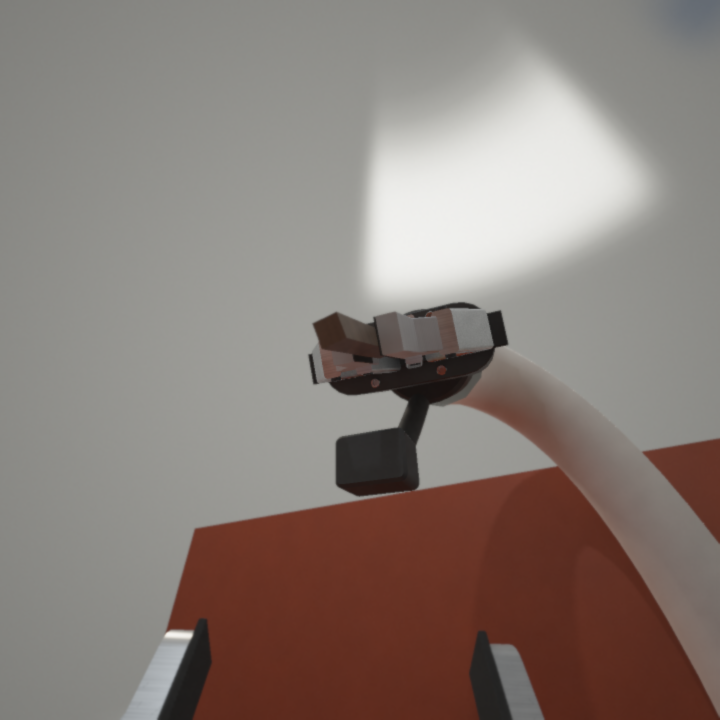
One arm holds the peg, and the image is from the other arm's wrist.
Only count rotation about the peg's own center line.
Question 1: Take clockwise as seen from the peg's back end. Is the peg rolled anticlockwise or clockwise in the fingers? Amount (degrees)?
Clockwise, 11°
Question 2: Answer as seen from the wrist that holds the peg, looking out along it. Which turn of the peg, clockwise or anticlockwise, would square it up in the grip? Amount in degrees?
Anticlockwise, 11°
